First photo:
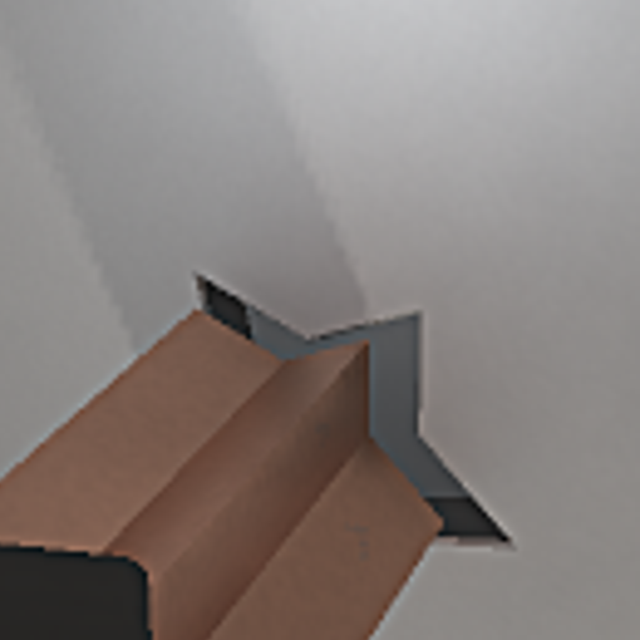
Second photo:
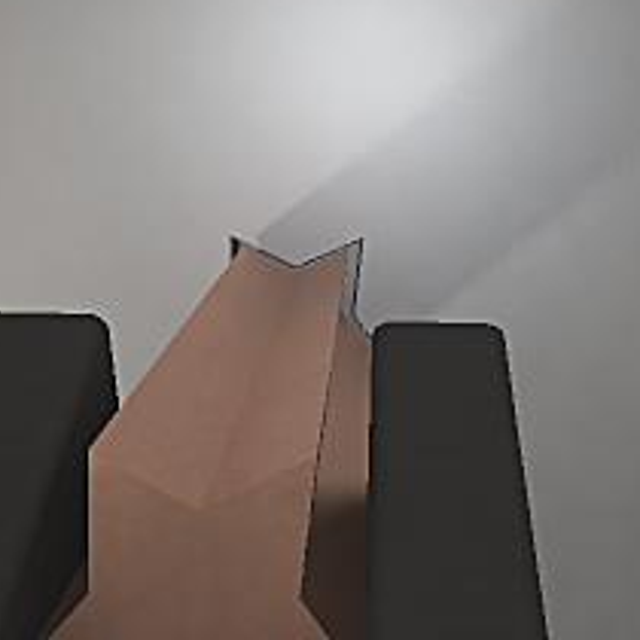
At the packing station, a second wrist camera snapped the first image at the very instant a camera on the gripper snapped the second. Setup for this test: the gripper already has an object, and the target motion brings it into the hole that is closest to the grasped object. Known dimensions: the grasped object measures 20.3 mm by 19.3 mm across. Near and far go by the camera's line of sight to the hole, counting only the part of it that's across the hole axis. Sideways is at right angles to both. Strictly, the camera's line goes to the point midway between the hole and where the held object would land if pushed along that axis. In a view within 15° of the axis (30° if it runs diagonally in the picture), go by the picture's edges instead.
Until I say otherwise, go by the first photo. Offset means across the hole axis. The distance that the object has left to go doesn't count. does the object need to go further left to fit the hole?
no
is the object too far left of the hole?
yes
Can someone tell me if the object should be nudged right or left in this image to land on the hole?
It should be nudged right.
